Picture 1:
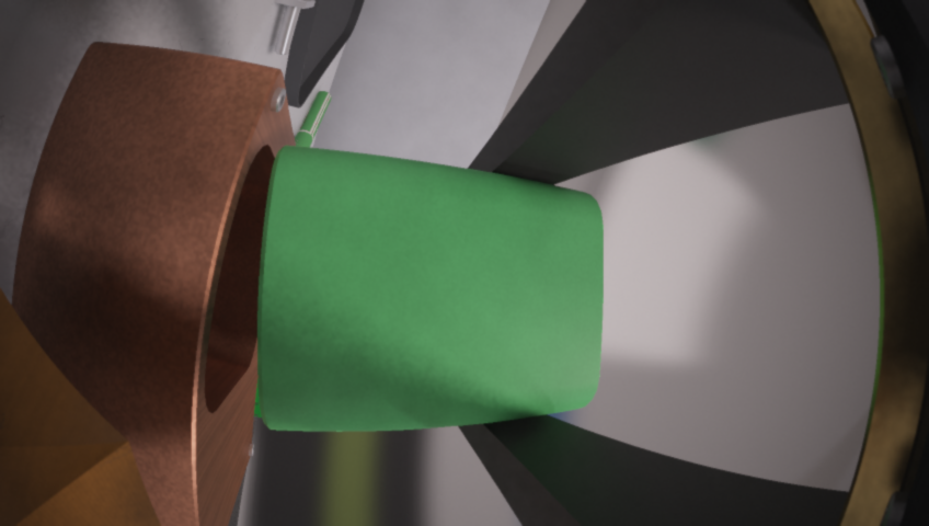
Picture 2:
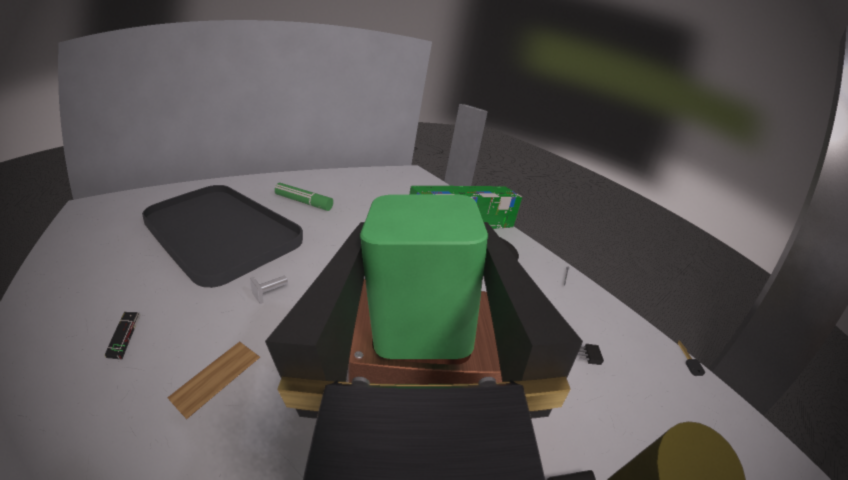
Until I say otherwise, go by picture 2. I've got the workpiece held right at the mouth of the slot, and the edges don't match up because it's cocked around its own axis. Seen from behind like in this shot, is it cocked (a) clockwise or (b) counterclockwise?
a
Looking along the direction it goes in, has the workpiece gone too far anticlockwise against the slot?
No
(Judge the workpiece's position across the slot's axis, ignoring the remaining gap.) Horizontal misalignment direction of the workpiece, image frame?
right
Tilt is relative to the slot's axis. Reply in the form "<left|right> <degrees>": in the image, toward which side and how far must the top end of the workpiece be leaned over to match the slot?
right 9
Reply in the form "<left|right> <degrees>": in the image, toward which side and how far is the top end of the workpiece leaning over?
left 9
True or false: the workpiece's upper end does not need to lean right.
false
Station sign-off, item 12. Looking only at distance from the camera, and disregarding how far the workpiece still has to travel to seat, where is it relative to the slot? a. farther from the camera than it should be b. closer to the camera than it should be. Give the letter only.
b
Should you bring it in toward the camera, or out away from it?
Out away from it
